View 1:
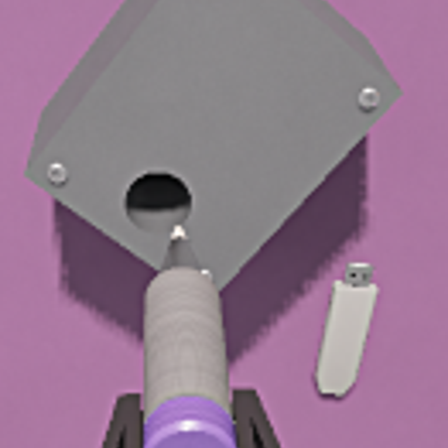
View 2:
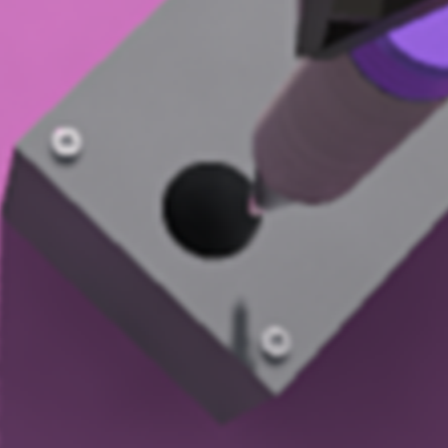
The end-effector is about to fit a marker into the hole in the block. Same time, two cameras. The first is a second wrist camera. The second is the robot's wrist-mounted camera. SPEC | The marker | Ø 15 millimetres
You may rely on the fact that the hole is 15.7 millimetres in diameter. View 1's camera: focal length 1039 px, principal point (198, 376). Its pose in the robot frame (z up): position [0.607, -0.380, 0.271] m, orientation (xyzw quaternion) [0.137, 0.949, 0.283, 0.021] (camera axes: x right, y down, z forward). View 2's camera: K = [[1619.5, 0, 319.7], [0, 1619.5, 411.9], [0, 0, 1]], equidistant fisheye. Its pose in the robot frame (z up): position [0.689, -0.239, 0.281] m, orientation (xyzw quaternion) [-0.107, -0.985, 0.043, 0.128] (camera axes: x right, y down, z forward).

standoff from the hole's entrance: 0.0101 m
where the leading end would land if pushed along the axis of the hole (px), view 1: (177, 210)
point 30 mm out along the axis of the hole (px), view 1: (158, 261)
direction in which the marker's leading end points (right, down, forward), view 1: [-0.04, -0.54, 0.84]
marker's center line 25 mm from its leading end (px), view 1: (181, 280)
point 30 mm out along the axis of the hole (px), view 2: (252, 158)
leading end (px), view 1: (178, 229)
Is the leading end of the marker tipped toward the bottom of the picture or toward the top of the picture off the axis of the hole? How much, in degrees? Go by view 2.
0°
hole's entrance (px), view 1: (158, 203)
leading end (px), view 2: (254, 210)
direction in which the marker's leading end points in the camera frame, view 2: [-0.24, 0.11, 0.96]
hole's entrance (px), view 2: (211, 210)
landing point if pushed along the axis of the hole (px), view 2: (240, 225)
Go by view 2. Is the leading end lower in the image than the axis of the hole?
yes
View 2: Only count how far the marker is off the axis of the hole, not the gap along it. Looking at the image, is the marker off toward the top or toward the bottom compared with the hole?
It's off toward the bottom of the image.
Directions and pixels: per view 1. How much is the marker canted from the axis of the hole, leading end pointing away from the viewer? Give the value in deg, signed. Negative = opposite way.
0
